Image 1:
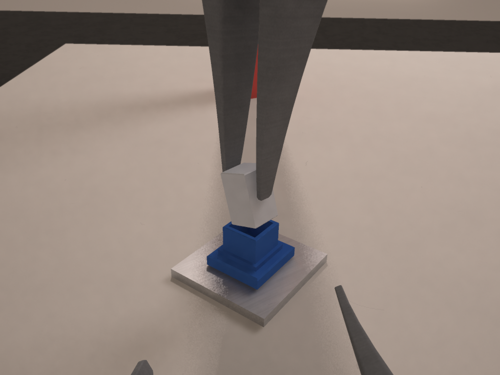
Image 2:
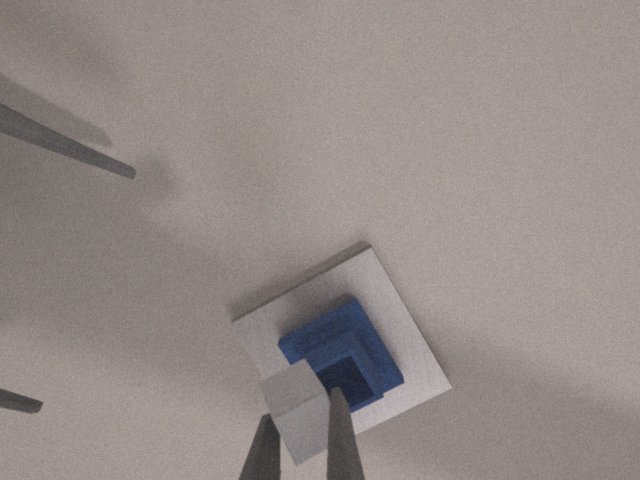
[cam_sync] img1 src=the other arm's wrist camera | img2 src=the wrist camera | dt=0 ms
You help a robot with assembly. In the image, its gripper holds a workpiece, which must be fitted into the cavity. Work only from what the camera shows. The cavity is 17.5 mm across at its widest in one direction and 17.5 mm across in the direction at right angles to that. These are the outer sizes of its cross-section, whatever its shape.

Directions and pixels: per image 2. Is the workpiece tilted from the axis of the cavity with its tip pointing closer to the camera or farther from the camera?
Farther
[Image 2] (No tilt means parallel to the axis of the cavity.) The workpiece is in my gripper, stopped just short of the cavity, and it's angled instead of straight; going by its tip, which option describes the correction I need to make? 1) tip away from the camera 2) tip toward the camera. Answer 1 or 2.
2
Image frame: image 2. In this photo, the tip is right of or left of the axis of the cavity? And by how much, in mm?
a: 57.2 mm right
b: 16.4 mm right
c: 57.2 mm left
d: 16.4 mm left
d
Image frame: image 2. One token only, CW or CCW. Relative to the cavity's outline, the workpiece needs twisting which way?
CCW
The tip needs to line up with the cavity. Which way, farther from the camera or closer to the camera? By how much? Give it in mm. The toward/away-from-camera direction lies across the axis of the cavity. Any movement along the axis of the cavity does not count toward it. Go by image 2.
Farther, 3.9 mm
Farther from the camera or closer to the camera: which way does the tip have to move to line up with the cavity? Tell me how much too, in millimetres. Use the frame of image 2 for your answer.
Farther, 3.9 mm
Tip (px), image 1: (255, 220)
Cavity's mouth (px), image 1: (251, 224)
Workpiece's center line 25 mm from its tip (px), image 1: (245, 173)
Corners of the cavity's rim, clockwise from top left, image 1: (228, 226), (247, 212), (273, 222), (254, 237)
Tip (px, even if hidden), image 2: (291, 391)
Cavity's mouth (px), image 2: (340, 386)
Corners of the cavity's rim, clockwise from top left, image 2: (306, 377), (350, 355), (375, 395), (331, 417)
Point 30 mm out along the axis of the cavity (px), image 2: (340, 435)
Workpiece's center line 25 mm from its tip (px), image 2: (308, 424)
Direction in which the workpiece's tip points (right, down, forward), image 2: [-0.23, -0.12, 0.97]
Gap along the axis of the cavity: 13.6 mm
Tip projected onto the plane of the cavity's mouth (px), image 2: (295, 371)
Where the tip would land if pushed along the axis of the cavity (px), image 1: (254, 242)
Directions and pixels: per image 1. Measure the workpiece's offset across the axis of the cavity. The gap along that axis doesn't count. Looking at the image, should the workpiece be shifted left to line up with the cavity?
Yes
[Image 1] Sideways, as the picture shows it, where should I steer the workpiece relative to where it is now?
Further left
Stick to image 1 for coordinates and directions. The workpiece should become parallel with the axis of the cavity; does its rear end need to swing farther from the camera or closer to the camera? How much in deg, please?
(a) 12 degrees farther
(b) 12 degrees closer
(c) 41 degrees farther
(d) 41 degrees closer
b
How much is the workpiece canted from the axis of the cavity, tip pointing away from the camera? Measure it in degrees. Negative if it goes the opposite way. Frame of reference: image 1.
-12
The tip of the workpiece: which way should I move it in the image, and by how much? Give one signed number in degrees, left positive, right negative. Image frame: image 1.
13°
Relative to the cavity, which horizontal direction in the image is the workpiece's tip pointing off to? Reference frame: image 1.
Right
